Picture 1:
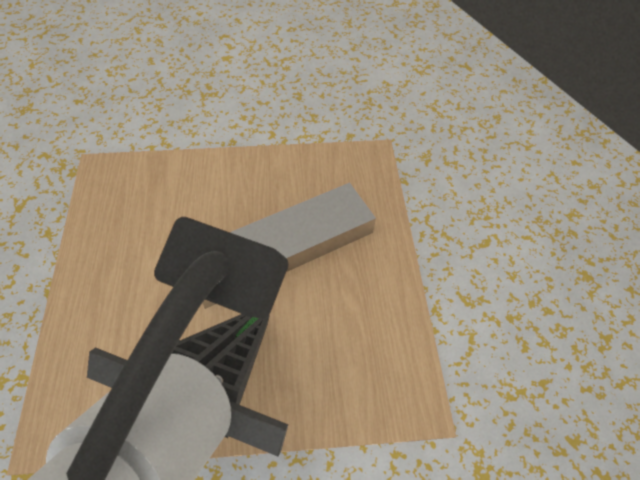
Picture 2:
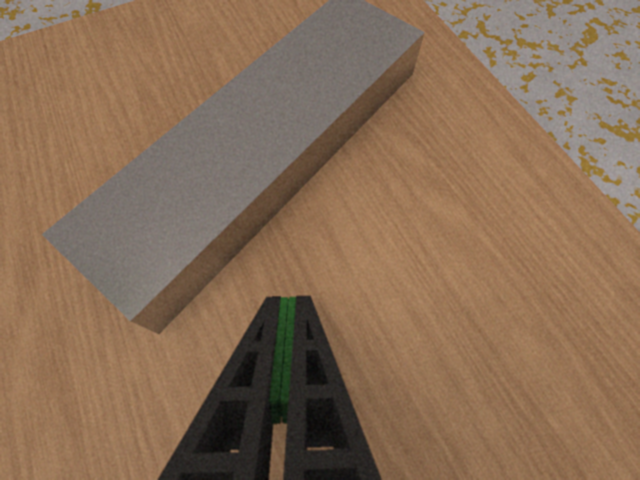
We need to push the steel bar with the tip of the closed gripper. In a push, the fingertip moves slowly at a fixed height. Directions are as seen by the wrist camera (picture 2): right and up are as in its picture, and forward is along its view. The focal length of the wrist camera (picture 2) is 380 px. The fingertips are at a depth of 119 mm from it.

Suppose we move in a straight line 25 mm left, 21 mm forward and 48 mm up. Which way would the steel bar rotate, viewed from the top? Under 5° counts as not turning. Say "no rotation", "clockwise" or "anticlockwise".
clockwise

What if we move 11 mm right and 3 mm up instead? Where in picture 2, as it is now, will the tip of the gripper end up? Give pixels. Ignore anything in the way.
(324, 297)

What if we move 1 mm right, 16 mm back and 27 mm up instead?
(287, 215)

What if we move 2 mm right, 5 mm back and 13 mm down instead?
(295, 351)

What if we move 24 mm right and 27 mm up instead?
(365, 219)

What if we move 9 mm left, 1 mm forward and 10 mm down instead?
(261, 337)
